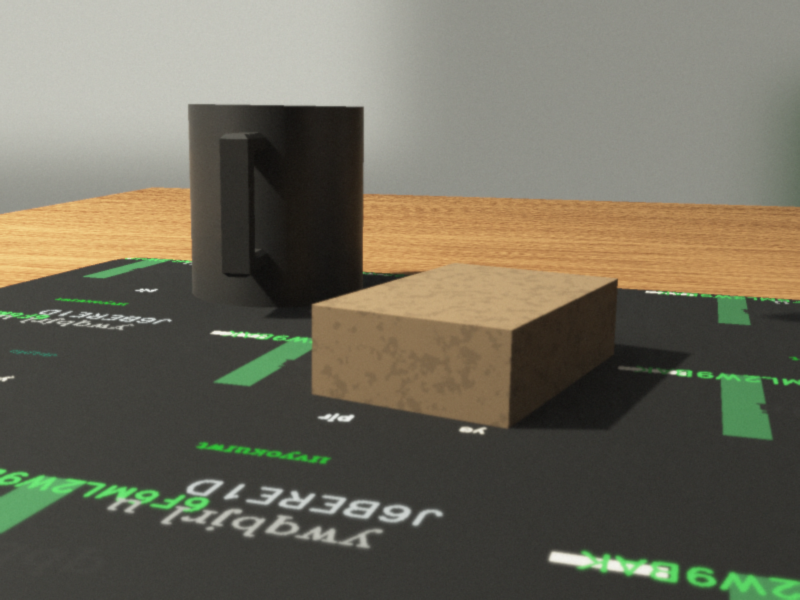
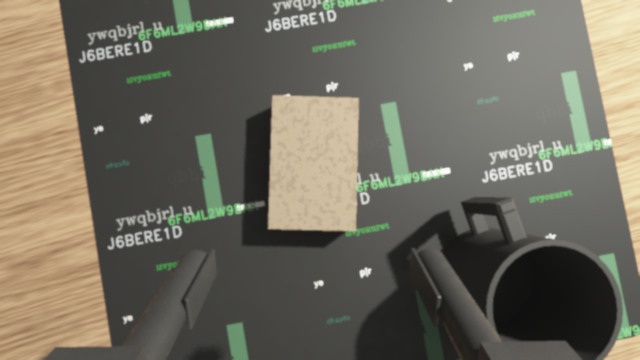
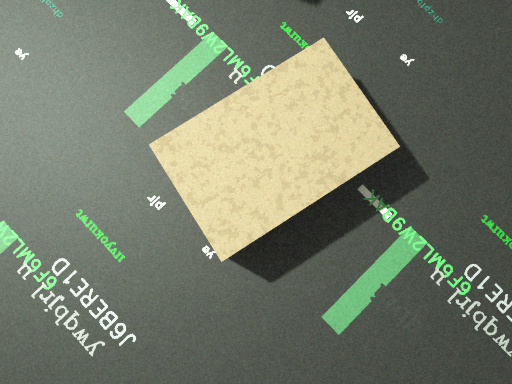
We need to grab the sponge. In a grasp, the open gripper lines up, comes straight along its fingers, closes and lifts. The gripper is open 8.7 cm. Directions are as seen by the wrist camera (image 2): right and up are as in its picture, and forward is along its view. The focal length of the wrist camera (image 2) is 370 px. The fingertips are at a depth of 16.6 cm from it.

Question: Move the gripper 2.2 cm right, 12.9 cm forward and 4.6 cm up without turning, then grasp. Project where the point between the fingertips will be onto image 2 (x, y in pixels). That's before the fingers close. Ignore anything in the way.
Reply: (343, 168)

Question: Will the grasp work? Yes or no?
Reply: No

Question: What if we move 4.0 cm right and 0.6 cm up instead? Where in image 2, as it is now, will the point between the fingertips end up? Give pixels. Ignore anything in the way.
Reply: (401, 246)

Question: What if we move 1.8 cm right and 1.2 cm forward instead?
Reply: (350, 255)

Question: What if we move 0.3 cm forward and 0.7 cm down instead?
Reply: (313, 274)

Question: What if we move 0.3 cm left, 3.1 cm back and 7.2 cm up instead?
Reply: (304, 81)

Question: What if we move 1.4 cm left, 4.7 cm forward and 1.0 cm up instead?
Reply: (291, 226)

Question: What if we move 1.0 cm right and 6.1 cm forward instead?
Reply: (331, 239)

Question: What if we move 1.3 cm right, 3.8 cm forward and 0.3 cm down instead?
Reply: (338, 252)
